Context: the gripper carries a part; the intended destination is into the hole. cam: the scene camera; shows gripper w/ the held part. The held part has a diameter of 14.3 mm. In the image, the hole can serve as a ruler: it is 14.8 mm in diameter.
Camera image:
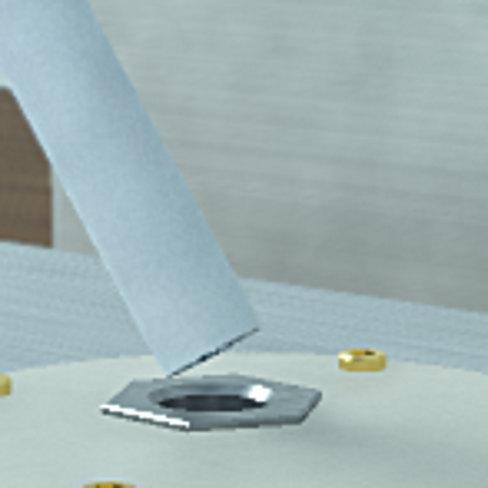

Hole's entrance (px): [212, 397]
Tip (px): [214, 352]
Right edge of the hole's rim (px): [269, 397]
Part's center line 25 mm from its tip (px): [124, 184]
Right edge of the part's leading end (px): [263, 326]
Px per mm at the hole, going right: 7.7
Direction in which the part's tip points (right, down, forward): [0.47, 0.88, -0.13]
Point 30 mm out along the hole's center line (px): [212, 170]
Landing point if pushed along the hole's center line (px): [214, 400]
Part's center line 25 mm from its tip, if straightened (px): [214, 162]
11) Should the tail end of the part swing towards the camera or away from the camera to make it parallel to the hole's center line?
Towards
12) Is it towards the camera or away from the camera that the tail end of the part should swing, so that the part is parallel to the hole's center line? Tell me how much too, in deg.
Towards, 16°
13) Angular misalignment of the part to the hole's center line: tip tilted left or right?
Right
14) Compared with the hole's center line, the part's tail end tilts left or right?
Left
